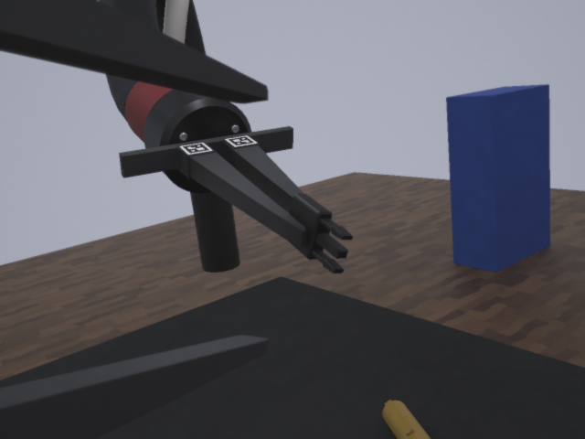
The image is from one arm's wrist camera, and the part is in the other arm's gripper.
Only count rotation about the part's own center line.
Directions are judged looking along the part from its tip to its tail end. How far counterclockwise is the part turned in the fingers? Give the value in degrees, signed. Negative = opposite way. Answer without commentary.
-13

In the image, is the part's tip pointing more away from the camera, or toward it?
Toward

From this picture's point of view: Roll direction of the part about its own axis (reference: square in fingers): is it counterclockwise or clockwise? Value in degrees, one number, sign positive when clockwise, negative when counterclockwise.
+13

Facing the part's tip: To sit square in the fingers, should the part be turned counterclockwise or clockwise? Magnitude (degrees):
Counterclockwise, 13°

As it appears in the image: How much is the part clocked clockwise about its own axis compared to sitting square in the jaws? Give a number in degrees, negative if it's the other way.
+13
